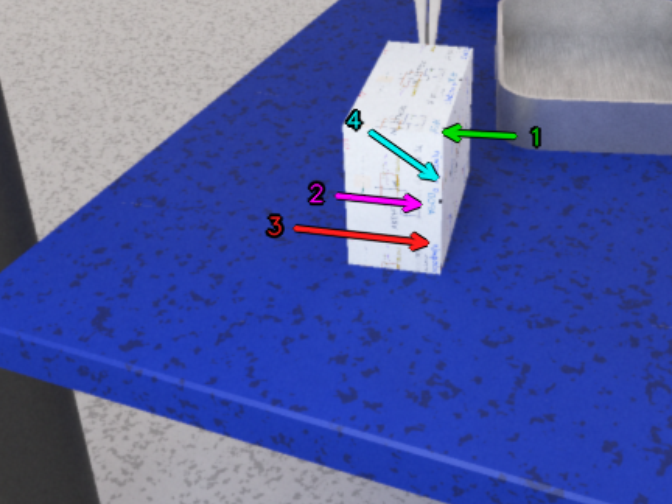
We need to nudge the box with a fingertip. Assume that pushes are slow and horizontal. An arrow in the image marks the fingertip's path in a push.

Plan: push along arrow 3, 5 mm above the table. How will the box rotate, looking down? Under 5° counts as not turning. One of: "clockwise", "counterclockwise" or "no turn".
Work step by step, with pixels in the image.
The push goes from (296, 228) to (425, 242).
In the image, it goes mostly right.
The center of mass is at (413, 151). Projected to the push's height, it's at (413, 207).
The push's line passes below the center of mass.
Pushing right, below the center of mass, turns it counterclockwise.
Answer: counterclockwise
